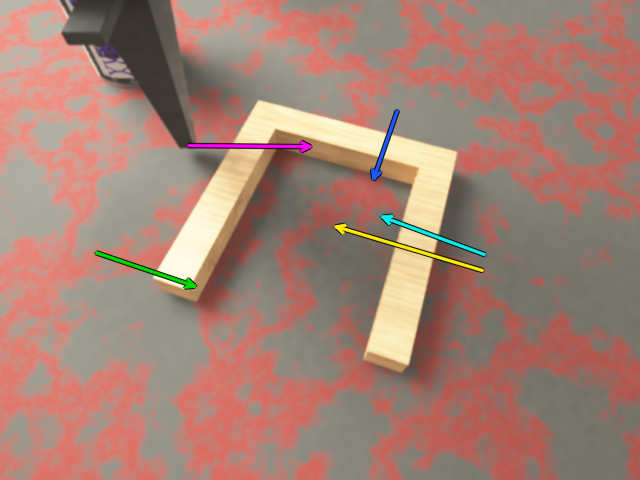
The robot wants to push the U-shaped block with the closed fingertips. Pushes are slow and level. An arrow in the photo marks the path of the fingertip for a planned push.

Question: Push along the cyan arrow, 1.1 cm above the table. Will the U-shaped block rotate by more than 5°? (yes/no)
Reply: no
